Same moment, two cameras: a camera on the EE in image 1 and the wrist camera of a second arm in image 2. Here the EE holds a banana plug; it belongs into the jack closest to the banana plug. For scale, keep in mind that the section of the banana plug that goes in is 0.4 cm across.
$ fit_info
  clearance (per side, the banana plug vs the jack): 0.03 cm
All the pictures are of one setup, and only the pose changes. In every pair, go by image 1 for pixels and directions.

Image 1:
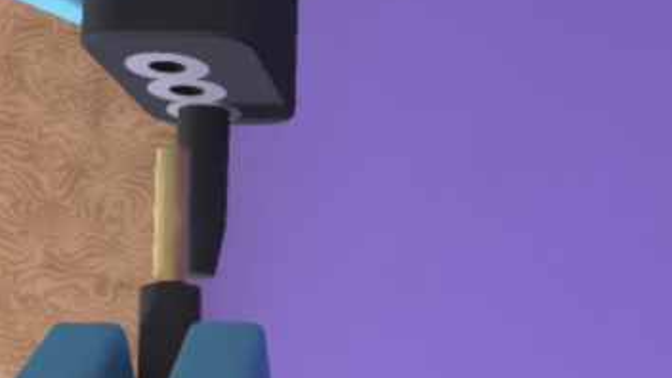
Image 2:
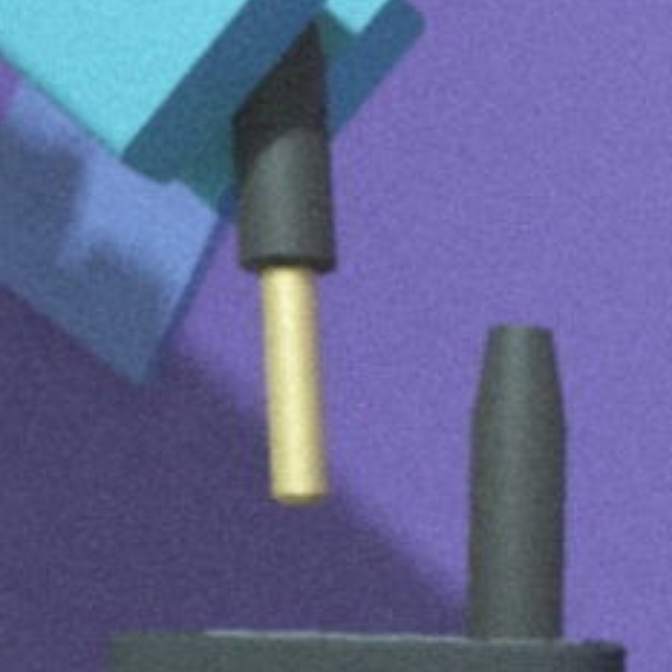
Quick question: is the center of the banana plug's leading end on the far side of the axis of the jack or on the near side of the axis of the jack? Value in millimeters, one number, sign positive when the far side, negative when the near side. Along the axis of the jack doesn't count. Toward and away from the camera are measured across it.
1.4
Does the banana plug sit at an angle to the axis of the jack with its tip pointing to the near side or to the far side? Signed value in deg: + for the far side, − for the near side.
5.8
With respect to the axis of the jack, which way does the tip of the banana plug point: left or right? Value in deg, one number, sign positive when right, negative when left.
-1.3
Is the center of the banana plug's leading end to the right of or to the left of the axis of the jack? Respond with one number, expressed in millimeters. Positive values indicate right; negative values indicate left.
1.1
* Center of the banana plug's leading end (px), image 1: [173, 147]
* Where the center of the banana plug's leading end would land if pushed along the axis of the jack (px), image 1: [176, 71]
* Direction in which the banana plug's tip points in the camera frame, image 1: [-0.06, -0.96, 0.26]

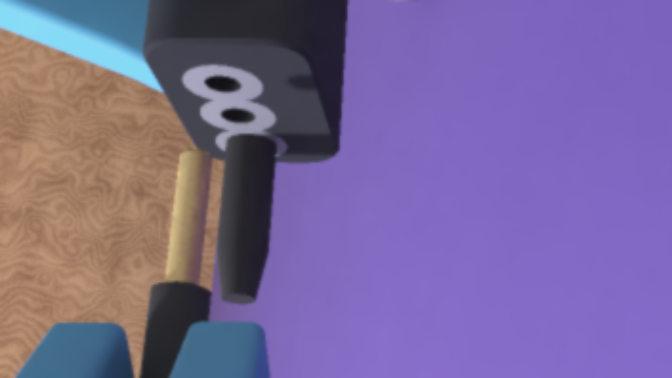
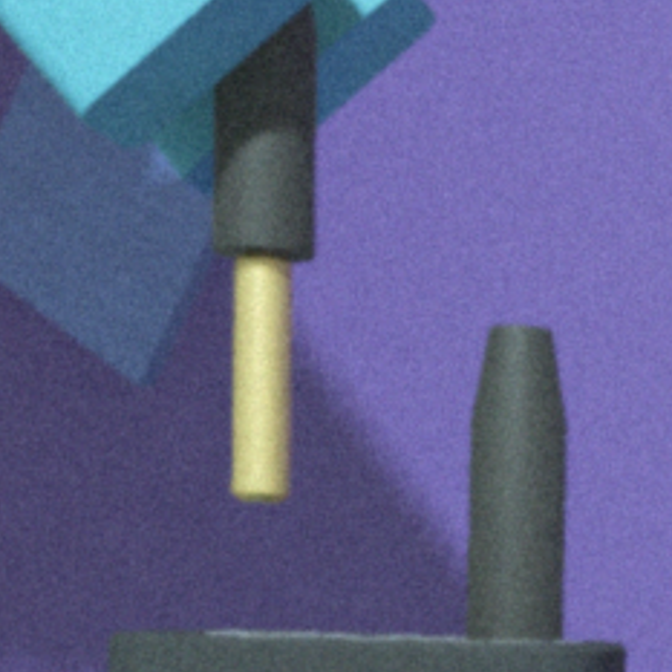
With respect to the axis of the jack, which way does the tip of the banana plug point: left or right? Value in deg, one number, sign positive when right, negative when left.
0.6
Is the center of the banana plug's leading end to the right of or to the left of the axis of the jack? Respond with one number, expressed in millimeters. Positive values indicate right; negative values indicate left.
-2.3
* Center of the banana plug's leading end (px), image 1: [196, 153]
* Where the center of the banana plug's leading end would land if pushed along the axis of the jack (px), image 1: [204, 82]
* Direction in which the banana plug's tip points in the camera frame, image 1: [0.02, -0.95, 0.33]

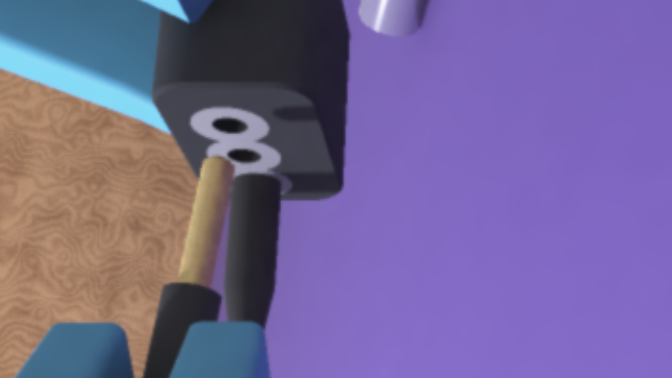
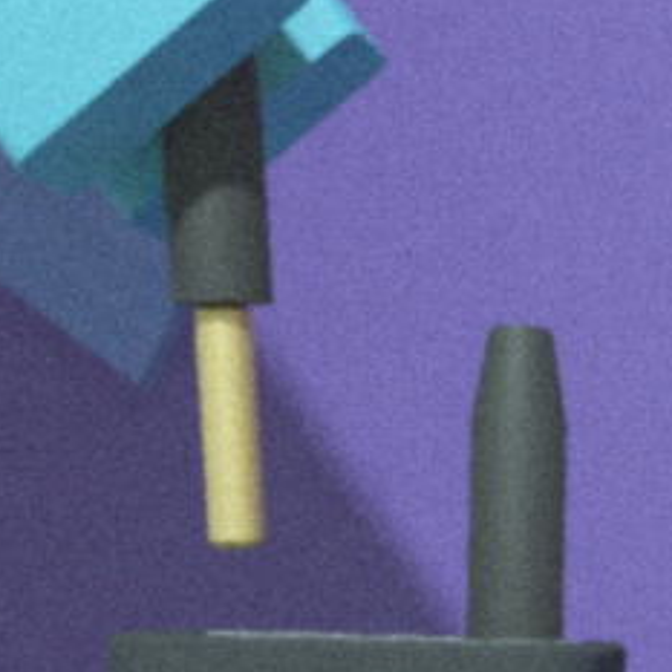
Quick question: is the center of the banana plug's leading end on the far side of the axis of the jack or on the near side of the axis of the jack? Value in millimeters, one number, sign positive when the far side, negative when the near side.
-2.7
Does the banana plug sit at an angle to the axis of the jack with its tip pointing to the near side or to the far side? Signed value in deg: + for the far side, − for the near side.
0.7
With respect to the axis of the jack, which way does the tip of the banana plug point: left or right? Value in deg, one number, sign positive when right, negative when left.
6.1
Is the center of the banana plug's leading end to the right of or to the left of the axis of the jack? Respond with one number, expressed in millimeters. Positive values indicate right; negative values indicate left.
-0.8
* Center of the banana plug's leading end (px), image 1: [220, 160]
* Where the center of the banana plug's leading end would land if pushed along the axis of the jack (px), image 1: [224, 115]
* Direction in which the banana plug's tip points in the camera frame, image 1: [0.10, -0.92, 0.38]
